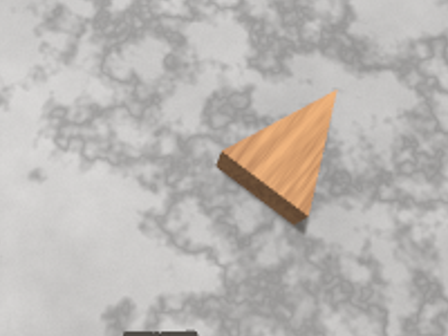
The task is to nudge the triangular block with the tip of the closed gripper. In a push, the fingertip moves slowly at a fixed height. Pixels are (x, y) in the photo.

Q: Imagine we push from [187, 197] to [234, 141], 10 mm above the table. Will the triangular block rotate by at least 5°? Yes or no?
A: Yes
